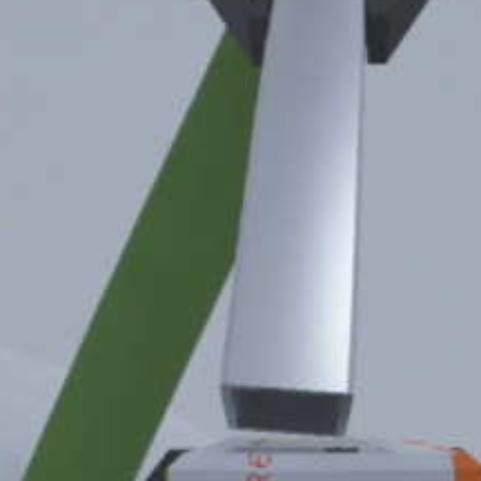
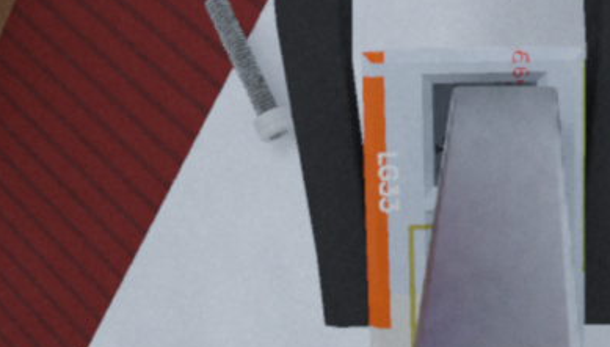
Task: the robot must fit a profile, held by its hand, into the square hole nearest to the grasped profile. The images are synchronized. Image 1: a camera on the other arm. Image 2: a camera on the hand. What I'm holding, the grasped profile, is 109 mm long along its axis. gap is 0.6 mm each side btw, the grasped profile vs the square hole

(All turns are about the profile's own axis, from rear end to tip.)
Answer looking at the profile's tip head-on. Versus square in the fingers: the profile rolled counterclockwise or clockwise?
clockwise
